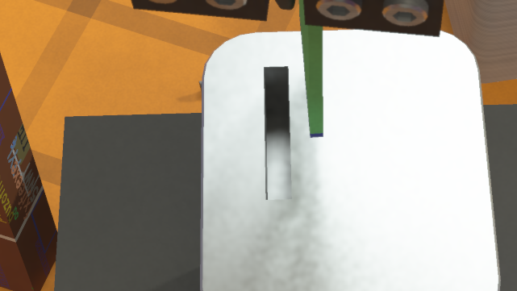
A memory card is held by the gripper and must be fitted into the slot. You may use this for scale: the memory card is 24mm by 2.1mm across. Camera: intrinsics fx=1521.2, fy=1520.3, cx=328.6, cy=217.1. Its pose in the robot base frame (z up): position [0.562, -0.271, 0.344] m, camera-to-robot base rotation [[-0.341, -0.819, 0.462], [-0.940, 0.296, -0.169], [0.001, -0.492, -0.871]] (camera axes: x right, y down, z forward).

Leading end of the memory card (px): (311, 75)
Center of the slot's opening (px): (277, 131)
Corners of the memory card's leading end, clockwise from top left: (299, 16), (311, 15), (323, 137), (310, 138)
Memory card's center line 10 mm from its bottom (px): (310, 38)
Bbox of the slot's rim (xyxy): [263, 66, 291, 199]
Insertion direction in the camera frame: [0.00, 0.49, 0.87]
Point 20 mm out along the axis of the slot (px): (273, 61)
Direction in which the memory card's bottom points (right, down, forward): [0.00, 0.49, 0.87]
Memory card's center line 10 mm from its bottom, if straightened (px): (310, 38)
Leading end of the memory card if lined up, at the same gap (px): (275, 100)

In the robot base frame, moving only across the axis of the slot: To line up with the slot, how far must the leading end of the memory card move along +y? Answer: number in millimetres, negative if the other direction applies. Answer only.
7.0

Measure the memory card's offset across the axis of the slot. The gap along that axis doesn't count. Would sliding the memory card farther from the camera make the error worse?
Yes

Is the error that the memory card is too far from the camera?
Yes

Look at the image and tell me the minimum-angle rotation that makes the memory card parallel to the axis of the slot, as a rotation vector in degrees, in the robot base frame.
[0, 0, 0]

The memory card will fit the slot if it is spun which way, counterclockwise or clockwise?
clockwise

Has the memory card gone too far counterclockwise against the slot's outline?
Yes

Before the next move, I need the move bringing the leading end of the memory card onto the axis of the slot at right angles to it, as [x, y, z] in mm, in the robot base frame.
[-2.7, 7.0, 0.0]

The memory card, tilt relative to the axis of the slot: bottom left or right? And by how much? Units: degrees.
0°

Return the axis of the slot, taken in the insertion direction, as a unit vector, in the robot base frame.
[0.00, 0.00, -1.00]
